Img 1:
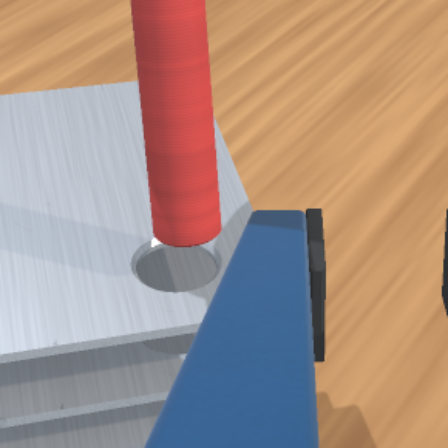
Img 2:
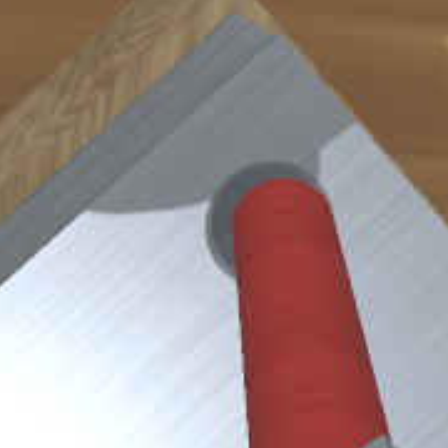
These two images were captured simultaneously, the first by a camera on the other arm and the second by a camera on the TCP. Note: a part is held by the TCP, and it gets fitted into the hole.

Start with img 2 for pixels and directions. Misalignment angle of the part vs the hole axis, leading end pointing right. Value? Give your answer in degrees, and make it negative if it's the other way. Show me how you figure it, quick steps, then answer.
Leading end at (282, 222)
30 mm back along its center line: (305, 360)
If it were straight, that would be at (357, 309)
The difference has a component of 48.5 px left
At about 10.57 px/mm, that's 48.5 / 10.57 = 4.6 mm
Its rear end leans asin(4.6 / 30) = 9° that way, so its leading end points right
Final answer: 9
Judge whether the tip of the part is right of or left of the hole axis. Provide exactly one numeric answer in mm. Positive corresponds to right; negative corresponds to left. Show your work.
Leading end at (282, 222), hole at (269, 225)
Gap along the axis ≈ 7.2 mm
Pushed straight in, it lands at (269, 206)
Its miss has a component of 0.7 px left
Scale that way ≈ 8.1 px/mm
Offset = 0.7 / 8.1 = 0.1 mm
Final answer: -0.1
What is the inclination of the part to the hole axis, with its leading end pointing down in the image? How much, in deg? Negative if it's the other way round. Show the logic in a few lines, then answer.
Leading end at (282, 222)
30 mm back along its center line: (305, 360)
If it were straight, that would be at (357, 309)
The difference has a component of 50.8 px down in the image
At about 10.39 px/mm, that's 50.8 / 10.39 = 4.9 mm
Its rear end leans asin(4.9 / 30) = 9° that way, so its leading end points up in the image
Final answer: -9
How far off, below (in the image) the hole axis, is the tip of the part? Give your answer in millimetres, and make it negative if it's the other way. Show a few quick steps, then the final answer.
Leading end at (282, 222), hole at (269, 225)
Gap along the axis ≈ 7.2 mm
Pushed straight in, it lands at (269, 206)
Its miss has a component of 18.7 px up in the image
Scale that way ≈ 8.03 px/mm
Offset = 18.7 / 8.03 = 2.3 mm
Final answer: -2.3
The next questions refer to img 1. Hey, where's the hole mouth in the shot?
(176, 262)
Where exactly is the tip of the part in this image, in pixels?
(187, 233)
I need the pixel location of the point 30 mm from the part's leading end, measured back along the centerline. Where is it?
(173, 65)
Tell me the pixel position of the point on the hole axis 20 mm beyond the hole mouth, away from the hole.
(174, 168)
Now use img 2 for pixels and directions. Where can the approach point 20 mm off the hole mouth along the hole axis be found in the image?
(311, 276)
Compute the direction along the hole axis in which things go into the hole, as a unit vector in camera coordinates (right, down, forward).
[-0.14, -0.15, 0.98]
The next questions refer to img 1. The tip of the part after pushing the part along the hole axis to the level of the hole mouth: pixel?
(188, 266)
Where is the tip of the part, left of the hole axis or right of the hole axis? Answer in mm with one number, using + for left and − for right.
-2.0
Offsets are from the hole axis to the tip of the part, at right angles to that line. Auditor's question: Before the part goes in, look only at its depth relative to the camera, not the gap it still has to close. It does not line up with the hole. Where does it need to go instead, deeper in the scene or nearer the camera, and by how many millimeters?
Deeper in the scene, 1.1 mm
